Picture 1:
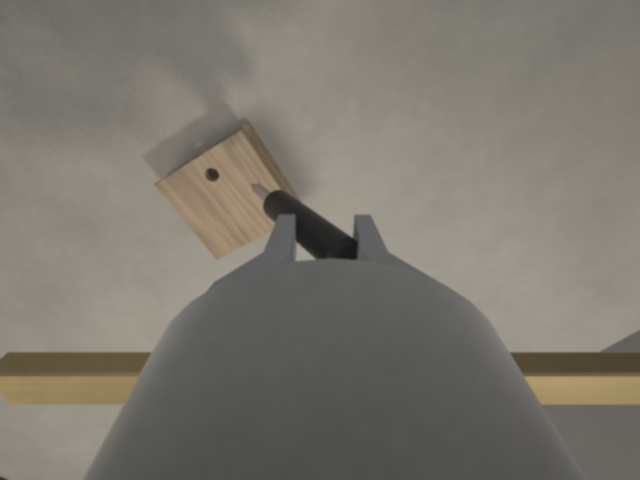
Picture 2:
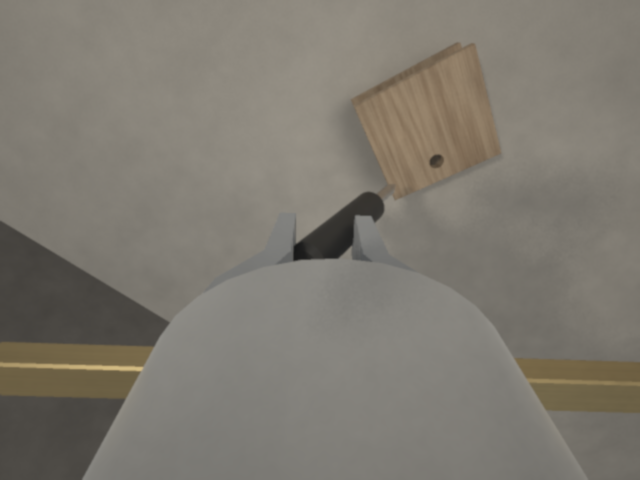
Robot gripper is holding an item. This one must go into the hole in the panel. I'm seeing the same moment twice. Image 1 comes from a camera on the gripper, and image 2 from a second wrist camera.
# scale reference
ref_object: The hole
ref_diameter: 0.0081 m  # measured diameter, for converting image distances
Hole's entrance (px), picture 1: [211, 174]
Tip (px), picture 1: [251, 184]
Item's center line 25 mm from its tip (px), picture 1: [272, 200]
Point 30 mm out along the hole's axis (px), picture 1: [195, 194]
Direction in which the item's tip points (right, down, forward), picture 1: [-0.52, -0.41, 0.75]
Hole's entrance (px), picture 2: [436, 161]
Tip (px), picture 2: [395, 184]
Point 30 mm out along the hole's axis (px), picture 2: [454, 181]
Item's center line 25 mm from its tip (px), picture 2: [375, 201]
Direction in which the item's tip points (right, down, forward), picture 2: [0.52, -0.43, 0.74]
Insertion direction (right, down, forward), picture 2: [0.00, -0.52, 0.86]
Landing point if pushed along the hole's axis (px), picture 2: [386, 166]
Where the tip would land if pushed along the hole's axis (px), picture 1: [259, 167]

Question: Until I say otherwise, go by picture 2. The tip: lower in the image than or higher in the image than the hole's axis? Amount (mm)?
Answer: 2.9 mm lower

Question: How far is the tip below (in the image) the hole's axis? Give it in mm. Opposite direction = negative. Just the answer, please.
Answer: 2.9

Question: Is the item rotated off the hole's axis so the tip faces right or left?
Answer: Right

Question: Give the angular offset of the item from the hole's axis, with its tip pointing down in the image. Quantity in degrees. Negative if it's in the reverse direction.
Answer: 1

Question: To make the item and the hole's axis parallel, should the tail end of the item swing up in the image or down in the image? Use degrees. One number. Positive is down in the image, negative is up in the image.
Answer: 1

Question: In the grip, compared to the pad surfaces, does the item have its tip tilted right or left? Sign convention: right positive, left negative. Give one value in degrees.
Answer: 31
